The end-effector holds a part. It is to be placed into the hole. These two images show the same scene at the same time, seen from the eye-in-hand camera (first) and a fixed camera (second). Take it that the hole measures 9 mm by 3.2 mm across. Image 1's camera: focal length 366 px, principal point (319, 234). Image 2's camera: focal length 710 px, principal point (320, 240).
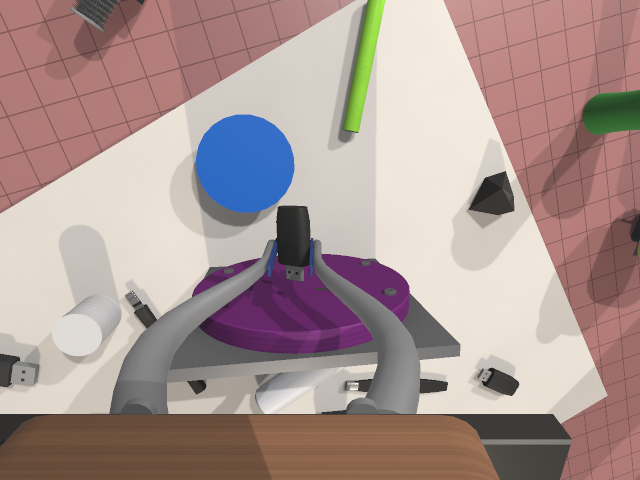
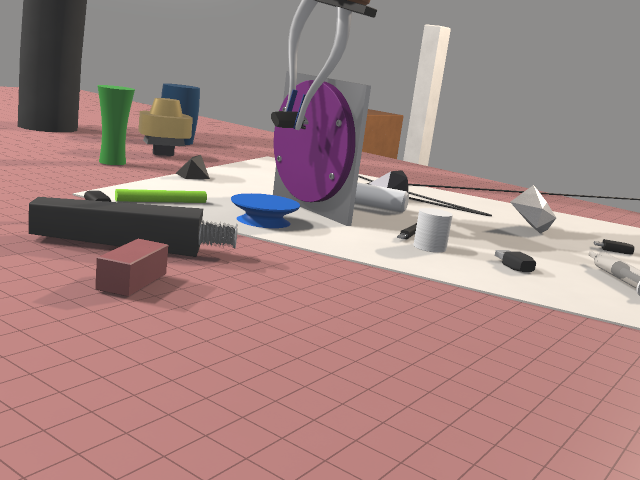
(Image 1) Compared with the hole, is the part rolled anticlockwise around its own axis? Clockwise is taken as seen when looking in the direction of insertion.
no

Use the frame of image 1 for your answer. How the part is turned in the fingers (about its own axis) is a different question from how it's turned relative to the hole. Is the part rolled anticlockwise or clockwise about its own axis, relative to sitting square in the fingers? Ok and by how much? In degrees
30° clockwise

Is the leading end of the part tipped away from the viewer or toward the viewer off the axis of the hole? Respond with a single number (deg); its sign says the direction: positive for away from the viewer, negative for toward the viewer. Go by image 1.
-1

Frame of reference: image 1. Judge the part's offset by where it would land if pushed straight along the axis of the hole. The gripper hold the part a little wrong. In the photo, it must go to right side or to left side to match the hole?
Right side

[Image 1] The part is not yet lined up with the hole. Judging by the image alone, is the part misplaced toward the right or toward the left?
Toward the left

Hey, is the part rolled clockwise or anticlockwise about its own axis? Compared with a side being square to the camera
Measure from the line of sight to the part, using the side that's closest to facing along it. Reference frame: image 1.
clockwise

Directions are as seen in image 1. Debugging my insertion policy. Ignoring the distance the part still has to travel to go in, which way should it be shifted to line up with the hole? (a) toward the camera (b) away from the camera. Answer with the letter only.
b

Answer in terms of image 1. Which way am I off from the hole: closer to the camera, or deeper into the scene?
Closer to the camera.

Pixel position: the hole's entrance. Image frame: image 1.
(325, 288)

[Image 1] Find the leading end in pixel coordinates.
(295, 279)

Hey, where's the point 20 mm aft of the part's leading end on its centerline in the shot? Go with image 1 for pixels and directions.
(293, 232)

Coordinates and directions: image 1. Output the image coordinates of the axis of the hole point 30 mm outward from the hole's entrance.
(324, 221)

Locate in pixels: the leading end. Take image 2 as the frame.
(306, 120)

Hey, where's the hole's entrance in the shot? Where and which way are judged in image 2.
(302, 126)

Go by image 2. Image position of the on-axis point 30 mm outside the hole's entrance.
(272, 125)

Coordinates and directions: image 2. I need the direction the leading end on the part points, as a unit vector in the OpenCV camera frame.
[0.78, -0.08, 0.62]

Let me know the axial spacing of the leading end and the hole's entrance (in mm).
7.6

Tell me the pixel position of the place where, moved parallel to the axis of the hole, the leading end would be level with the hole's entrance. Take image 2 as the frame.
(313, 120)

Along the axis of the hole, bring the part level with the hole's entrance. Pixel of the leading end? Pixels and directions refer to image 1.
(295, 296)
